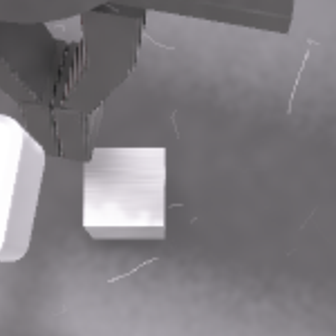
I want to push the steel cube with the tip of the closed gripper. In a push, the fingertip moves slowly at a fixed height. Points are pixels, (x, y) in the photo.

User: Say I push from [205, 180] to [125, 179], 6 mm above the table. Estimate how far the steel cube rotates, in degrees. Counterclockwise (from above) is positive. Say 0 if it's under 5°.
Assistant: 23
